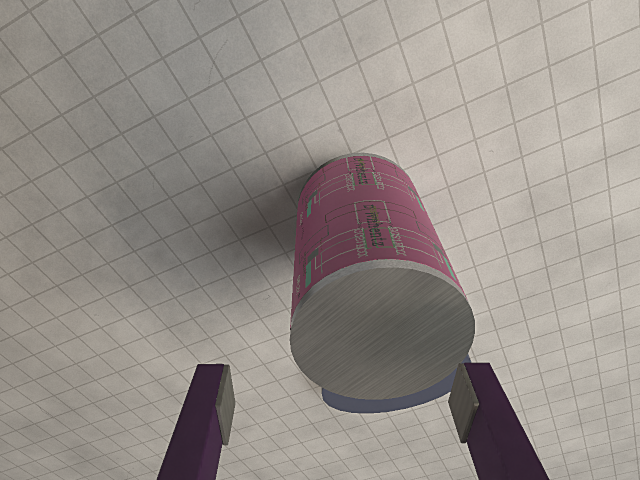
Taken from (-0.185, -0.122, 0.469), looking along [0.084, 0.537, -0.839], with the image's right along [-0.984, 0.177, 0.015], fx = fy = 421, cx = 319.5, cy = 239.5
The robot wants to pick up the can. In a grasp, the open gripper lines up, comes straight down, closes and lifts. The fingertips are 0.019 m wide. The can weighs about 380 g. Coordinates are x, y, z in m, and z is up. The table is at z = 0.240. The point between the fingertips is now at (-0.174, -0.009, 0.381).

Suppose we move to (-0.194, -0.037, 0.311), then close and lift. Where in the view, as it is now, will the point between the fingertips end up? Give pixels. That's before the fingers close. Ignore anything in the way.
(369, 199)

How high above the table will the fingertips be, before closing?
0.071 m

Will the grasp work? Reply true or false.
false
